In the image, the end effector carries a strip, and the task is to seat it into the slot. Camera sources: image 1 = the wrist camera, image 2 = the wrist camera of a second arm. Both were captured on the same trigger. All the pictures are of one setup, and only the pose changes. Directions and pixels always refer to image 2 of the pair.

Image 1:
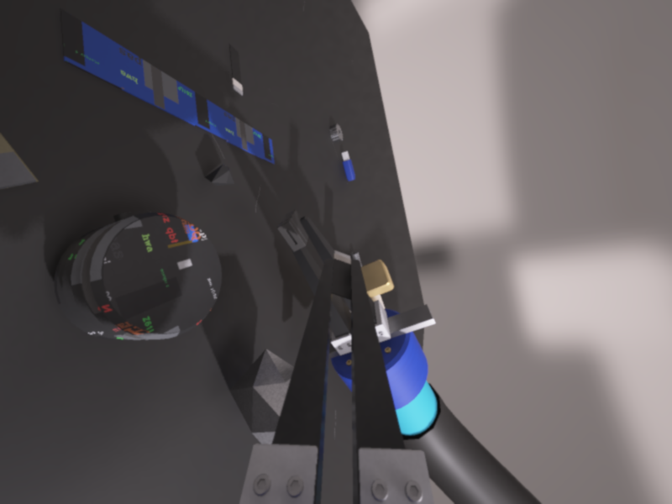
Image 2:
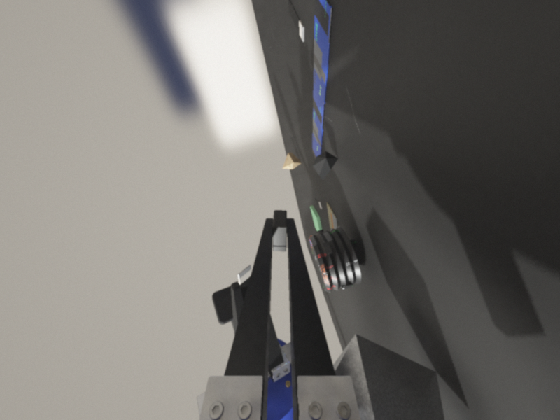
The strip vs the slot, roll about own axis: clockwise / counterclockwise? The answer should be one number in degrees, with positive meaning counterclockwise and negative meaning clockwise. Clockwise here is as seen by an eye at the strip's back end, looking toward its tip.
+38.7

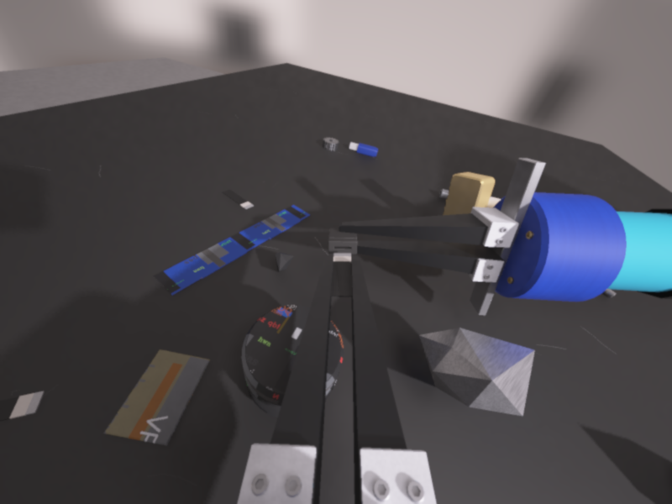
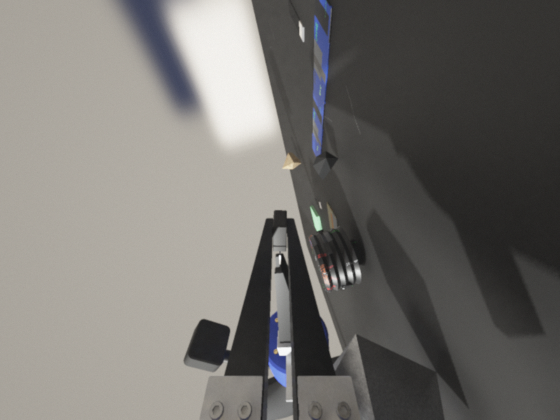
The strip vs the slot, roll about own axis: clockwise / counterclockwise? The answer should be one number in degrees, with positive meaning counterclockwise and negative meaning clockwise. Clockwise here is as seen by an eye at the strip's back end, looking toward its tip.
0.0

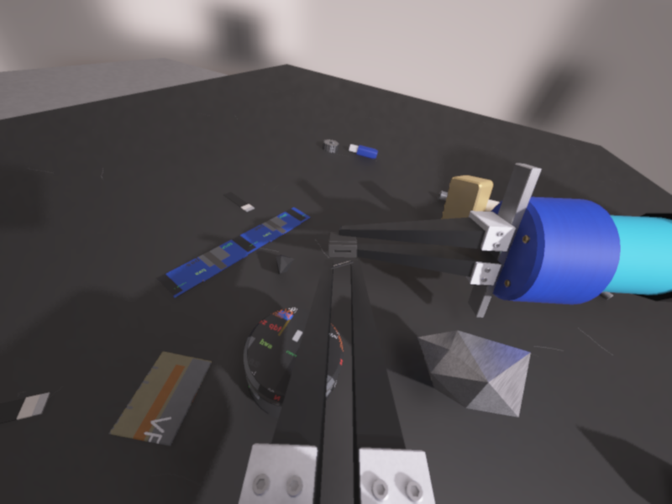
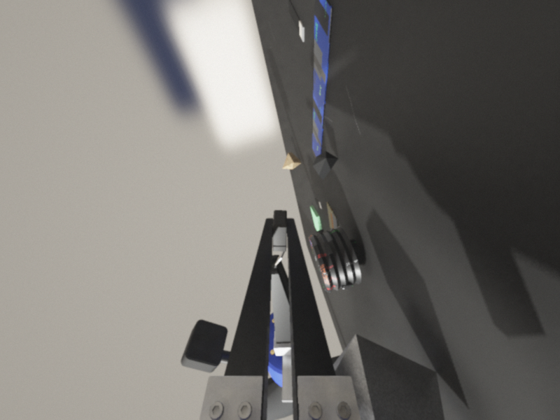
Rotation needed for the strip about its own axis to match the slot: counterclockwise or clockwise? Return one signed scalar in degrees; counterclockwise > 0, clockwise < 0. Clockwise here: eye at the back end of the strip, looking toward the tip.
-17.6

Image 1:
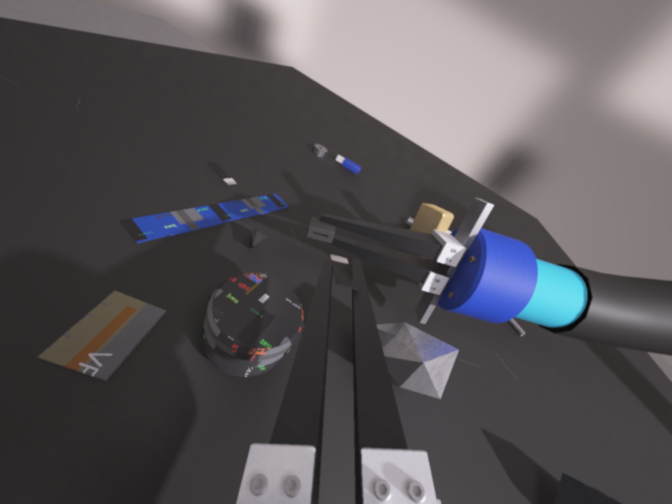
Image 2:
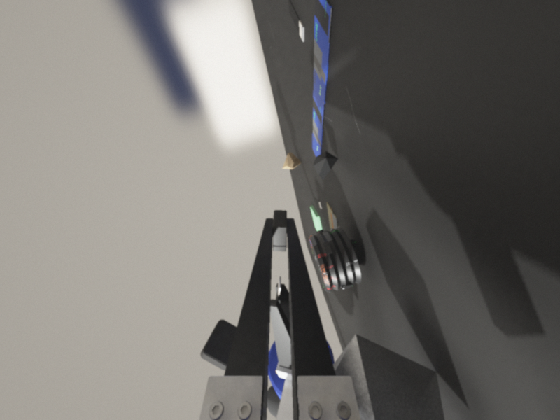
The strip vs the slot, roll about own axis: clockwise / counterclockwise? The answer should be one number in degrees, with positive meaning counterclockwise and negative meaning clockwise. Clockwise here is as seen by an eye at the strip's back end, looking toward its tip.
-0.7

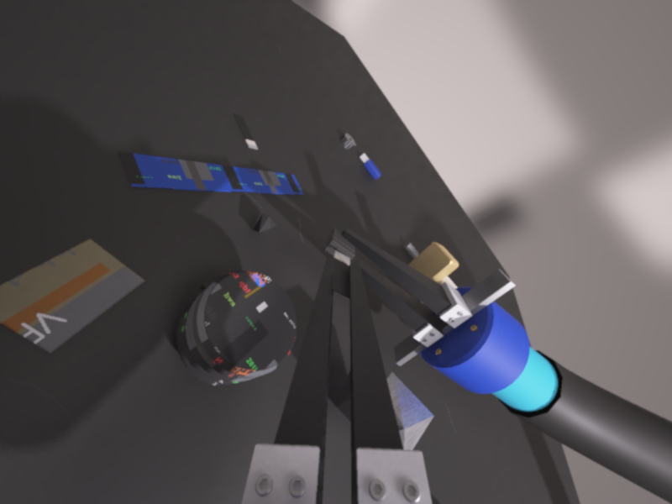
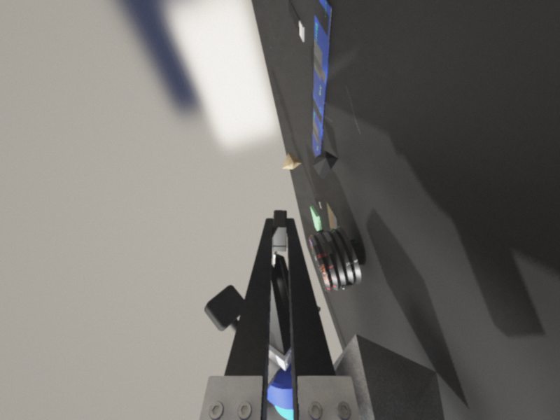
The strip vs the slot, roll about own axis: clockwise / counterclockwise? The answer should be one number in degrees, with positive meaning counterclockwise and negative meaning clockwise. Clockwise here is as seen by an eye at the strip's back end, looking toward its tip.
+7.6

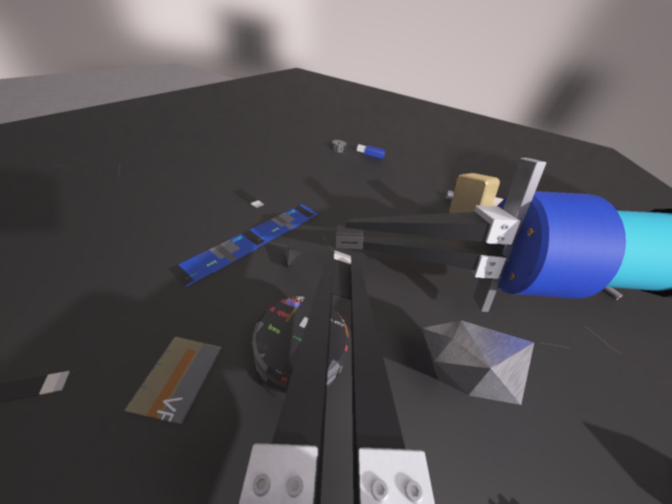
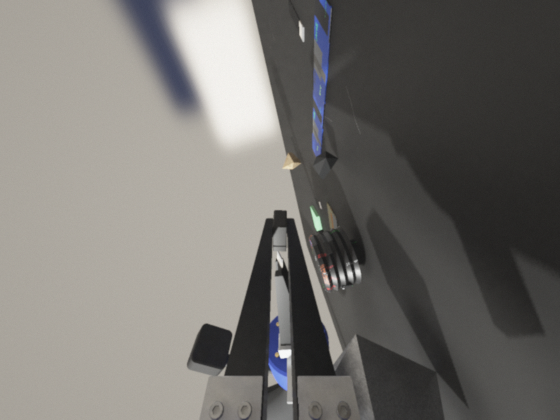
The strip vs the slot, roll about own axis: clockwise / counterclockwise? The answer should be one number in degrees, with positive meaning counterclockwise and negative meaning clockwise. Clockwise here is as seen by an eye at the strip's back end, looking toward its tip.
-20.6
